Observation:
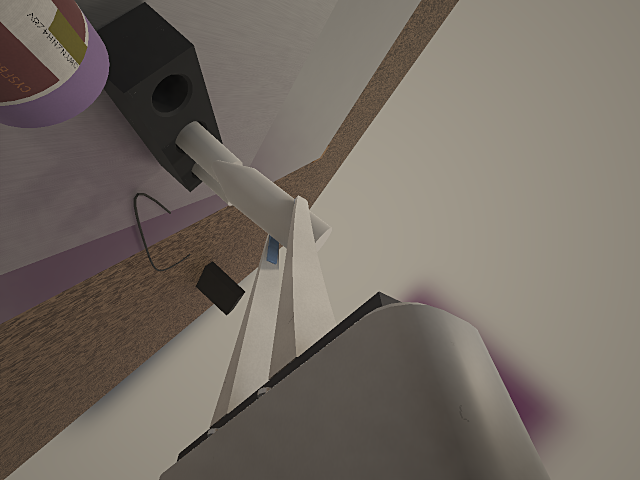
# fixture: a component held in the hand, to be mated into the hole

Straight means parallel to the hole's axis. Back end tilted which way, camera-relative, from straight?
Toward the camera.

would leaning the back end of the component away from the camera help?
yes

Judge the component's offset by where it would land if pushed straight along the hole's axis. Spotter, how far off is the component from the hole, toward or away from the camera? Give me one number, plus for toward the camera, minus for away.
+13.5 mm

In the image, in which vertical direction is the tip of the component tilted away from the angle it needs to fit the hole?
Down

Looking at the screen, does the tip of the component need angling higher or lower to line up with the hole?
Higher

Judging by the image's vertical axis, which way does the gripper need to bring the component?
Up

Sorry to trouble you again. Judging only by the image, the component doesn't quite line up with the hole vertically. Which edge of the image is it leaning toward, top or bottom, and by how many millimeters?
Bottom, 13.6 mm

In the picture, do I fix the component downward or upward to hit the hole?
Fix it upward in the picture.
